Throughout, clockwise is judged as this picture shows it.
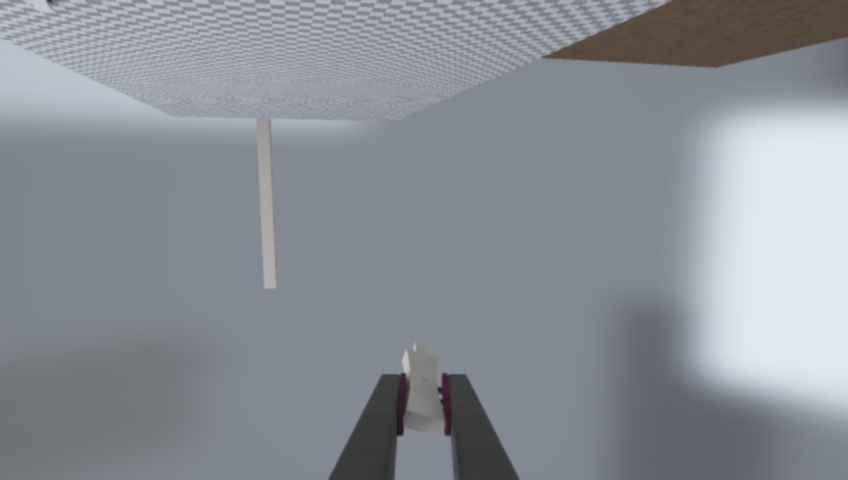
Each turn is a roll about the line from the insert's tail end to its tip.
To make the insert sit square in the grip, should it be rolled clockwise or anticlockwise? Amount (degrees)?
19.0° anticlockwise
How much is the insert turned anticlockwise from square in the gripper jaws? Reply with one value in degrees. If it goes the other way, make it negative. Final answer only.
-19.0
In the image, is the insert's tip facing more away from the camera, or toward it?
away
